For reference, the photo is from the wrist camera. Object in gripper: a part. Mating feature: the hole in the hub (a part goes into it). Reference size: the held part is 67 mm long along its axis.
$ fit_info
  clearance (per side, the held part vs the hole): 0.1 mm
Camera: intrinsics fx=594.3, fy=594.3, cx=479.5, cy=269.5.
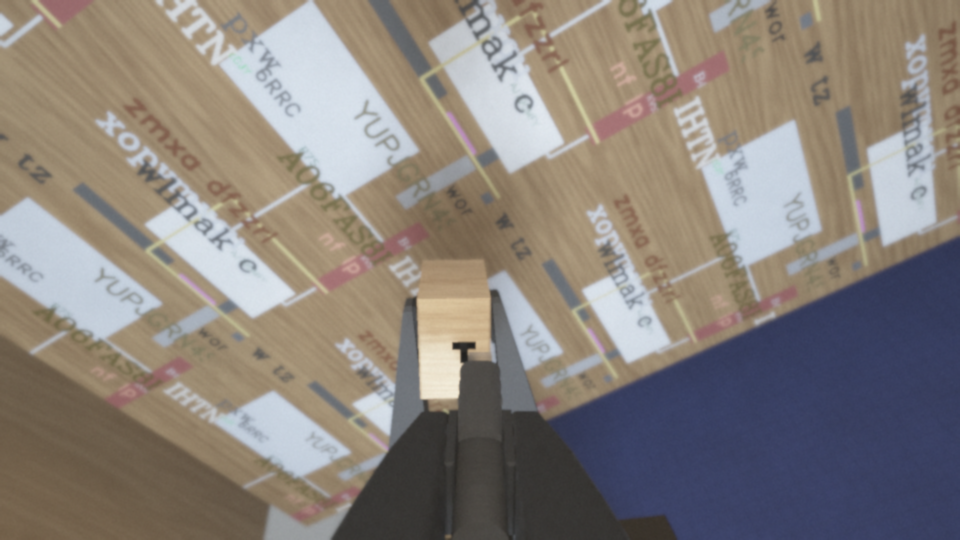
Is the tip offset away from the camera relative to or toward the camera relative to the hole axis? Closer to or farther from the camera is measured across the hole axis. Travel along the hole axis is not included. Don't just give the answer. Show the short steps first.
Tip at (479, 361), hole at (464, 352)
Gap along the axis ≈ 0.3 mm
Pushed straight in, it lands at (479, 361)
Its miss has a component of 9.9 px away from the camera
Scale that way ≈ 3.26 px/mm
Offset = 9.9 / 3.26 = 3.0 mm
Answer: Away
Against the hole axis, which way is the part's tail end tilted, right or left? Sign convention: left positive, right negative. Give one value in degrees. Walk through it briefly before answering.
Tip at (479, 361)
50 mm back along its center line: (479, 478)
If it were straight, that would be at (492, 478)
The difference has a component of 12.0 px left
At about 5.06 px/mm, that's 12.0 / 5.06 = 2.4 mm
Its tail end leans asin(2.4 / 50) = 3° that way, so its tip points right
Answer: 3
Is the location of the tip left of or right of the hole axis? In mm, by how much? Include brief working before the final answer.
Tip at (479, 361), hole at (464, 352)
Gap along the axis ≈ 0.3 mm
Pushed straight in, it lands at (479, 361)
Its miss has a component of 15.2 px right
Scale that way ≈ 3.61 px/mm
Offset = 15.2 / 3.61 = 4.2 mm
Answer: 4.2 mm right
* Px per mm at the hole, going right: 3.6
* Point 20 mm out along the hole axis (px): (465, 389)
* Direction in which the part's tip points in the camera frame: [0.00, -0.31, 0.95]
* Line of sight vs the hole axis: 26°
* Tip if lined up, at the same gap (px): (464, 353)
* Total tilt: 3°
